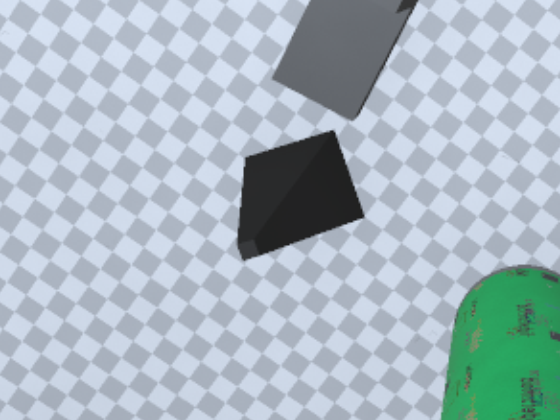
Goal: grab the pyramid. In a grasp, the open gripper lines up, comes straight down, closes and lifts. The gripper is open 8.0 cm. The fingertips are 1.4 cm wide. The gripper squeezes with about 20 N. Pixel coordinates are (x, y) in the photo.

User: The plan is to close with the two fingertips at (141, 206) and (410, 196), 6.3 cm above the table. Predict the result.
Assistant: It's held firmly, and lifts cleanly.
